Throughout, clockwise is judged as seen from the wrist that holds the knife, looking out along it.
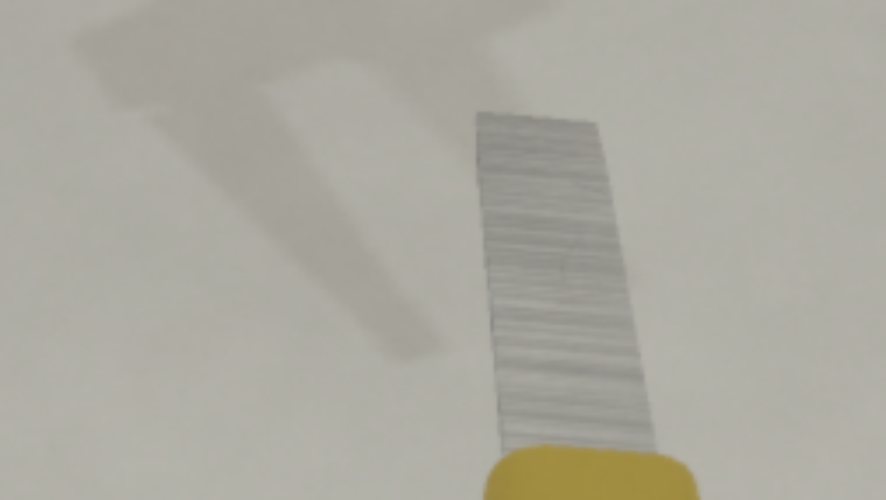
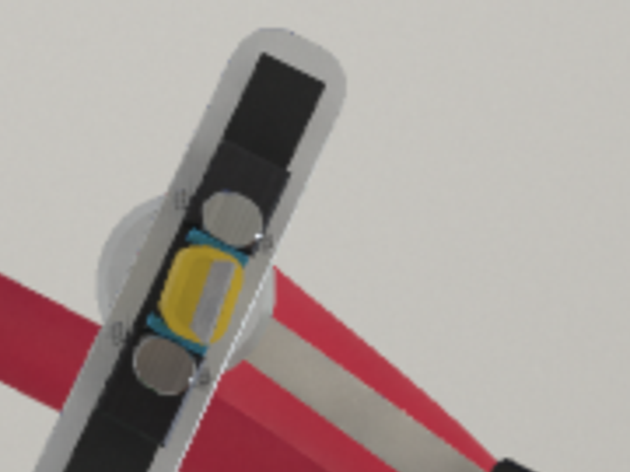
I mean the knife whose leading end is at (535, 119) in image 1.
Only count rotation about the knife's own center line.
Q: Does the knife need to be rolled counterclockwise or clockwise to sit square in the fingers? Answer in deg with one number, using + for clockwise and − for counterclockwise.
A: -5.7
